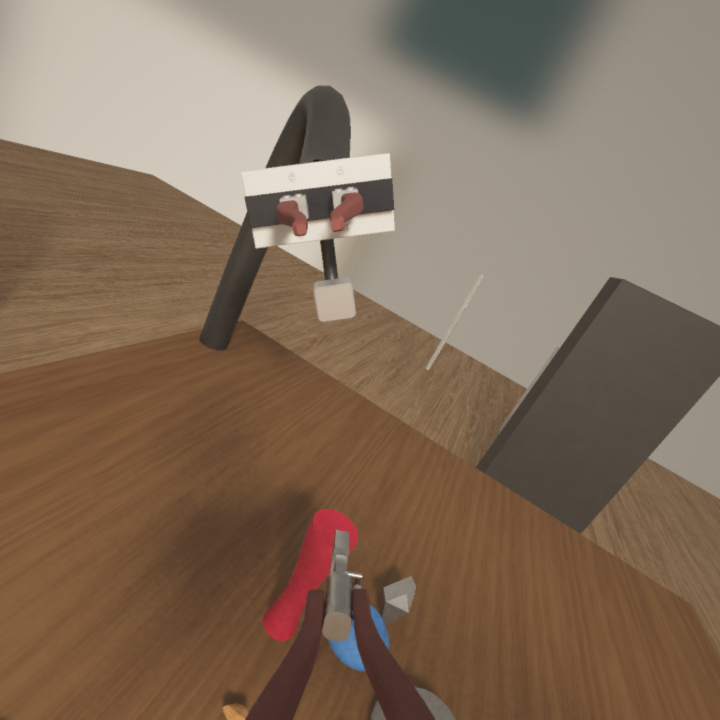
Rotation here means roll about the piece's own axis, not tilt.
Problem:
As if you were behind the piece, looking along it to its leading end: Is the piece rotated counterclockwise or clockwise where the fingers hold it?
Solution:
clockwise

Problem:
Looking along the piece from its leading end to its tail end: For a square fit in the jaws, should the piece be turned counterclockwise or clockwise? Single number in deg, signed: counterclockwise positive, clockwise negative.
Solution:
-10
